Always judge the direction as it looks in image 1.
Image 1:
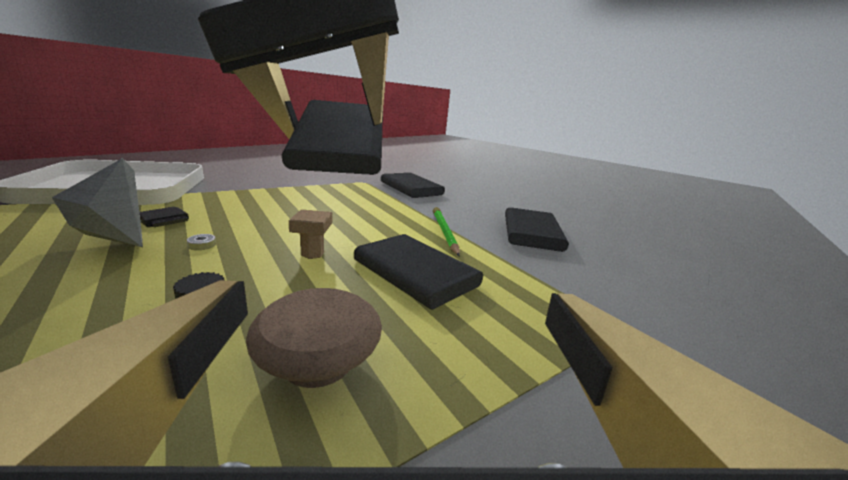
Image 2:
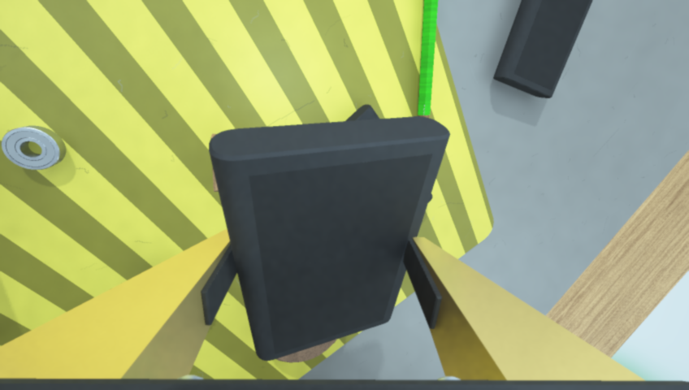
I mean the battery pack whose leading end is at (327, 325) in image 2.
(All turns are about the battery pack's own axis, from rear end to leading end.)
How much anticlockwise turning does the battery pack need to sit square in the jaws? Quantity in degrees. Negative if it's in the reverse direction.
18

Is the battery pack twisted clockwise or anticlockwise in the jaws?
Clockwise
